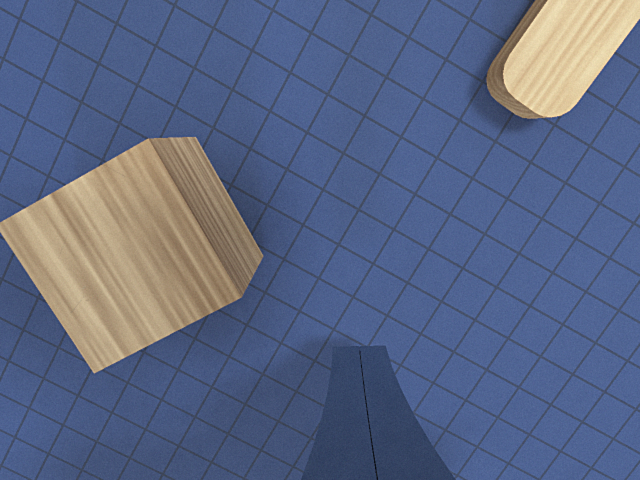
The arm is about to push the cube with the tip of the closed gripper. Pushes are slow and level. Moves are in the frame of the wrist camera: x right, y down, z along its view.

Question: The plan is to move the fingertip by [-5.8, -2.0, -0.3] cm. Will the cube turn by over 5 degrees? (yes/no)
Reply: yes
